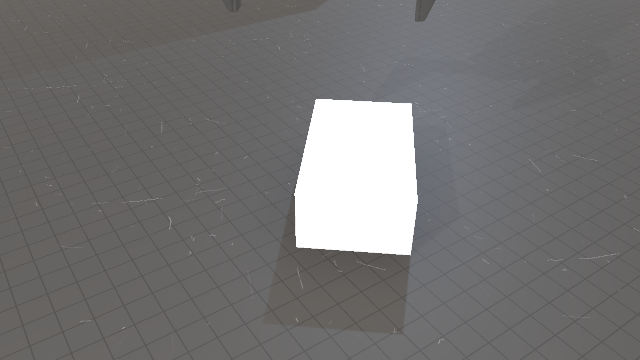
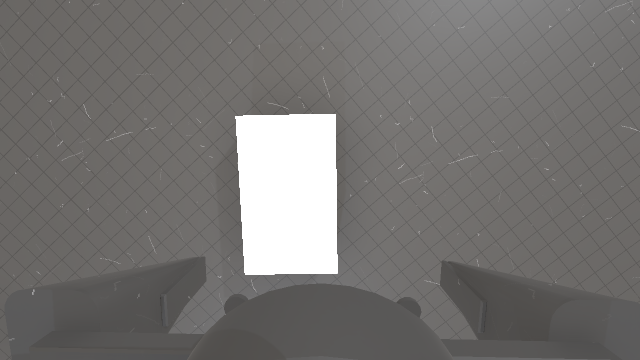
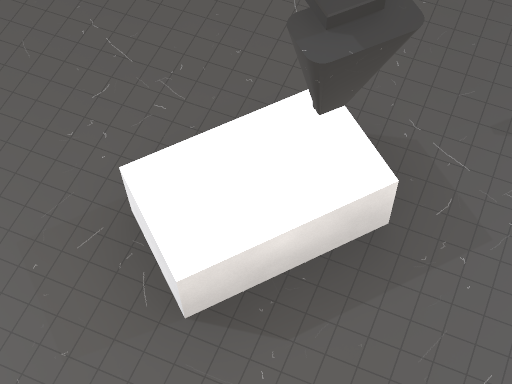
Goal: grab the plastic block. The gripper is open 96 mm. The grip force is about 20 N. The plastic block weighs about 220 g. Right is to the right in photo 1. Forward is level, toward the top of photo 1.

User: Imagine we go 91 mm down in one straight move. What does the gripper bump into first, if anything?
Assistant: The plastic block
